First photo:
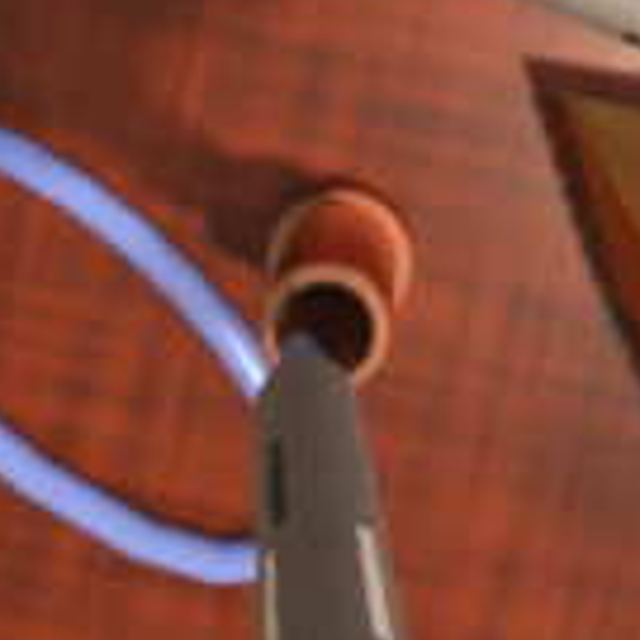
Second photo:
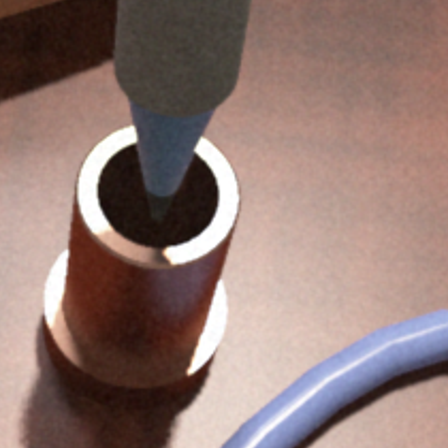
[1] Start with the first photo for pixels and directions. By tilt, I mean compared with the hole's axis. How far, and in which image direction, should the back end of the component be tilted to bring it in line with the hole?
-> 7.5° to the left

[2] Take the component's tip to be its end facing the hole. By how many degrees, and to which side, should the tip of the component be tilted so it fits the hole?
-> 7.5° to the right

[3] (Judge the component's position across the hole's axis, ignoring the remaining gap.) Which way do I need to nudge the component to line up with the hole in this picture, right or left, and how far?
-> Right, 3.6 mm

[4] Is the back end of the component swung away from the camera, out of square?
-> No
